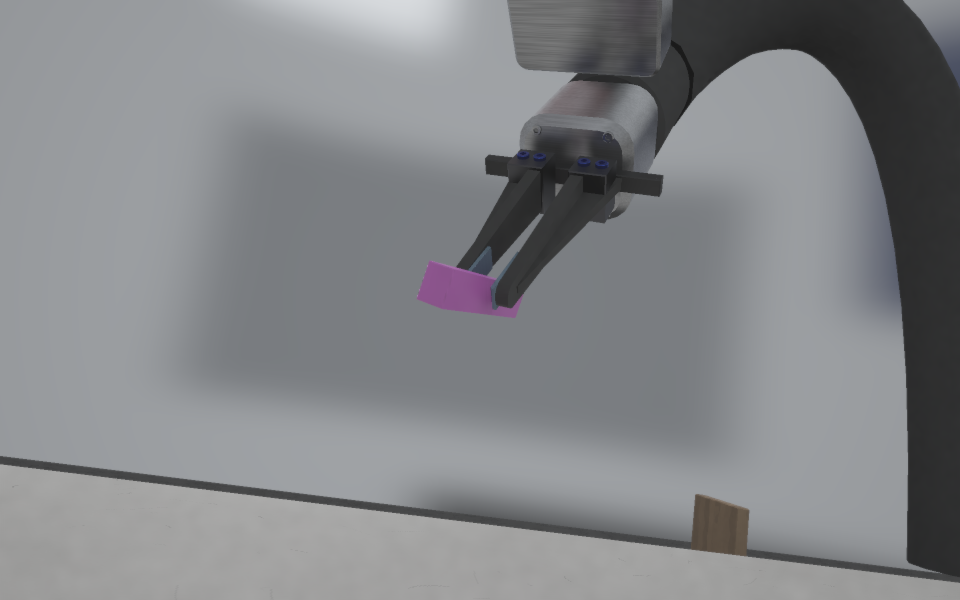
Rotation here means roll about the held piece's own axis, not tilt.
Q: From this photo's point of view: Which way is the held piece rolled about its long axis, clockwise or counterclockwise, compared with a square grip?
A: Clockwise
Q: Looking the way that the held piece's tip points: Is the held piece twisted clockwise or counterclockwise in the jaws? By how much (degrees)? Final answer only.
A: Counterclockwise, 8°
